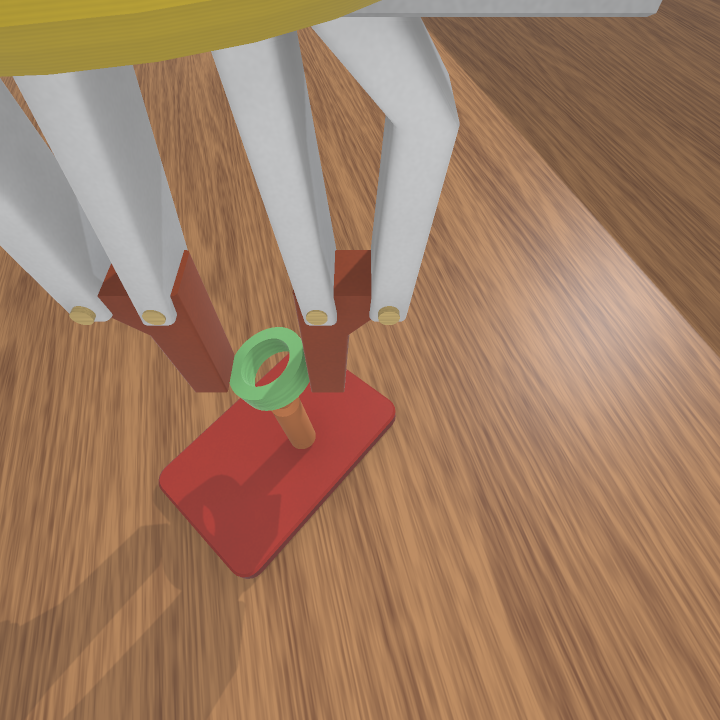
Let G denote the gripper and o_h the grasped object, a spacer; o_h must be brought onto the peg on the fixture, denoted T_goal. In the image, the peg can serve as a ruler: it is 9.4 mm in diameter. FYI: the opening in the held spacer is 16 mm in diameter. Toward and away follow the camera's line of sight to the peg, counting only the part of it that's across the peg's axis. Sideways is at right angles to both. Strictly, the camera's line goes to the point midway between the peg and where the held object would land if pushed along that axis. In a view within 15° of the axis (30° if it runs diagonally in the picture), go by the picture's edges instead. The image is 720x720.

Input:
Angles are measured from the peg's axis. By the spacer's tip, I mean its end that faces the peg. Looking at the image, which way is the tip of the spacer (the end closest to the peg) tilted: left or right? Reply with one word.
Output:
right
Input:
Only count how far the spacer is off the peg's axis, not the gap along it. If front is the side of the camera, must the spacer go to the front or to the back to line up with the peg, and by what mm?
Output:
To the front, 5 mm.
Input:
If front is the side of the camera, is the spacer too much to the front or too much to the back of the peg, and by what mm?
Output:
Too much to the back, 5 mm.
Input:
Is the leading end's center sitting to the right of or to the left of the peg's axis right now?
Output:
right
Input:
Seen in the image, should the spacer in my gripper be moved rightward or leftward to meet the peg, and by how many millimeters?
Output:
Leftward, 2 mm
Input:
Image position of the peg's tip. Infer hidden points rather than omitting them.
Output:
(283, 400)
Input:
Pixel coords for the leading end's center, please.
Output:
(277, 374)
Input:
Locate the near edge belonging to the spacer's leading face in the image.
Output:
(291, 402)
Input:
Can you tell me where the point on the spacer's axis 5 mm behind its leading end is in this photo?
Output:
(269, 366)
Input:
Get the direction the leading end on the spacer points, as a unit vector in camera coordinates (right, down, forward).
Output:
[0.36, 0.50, 0.79]
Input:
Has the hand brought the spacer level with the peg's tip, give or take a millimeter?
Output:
no
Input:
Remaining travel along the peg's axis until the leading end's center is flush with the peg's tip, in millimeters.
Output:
7 mm
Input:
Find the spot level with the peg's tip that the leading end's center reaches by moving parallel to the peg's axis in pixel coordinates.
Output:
(284, 386)
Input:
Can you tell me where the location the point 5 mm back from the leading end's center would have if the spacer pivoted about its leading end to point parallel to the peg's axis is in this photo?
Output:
(273, 365)
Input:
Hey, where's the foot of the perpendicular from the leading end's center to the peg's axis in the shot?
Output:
(277, 388)
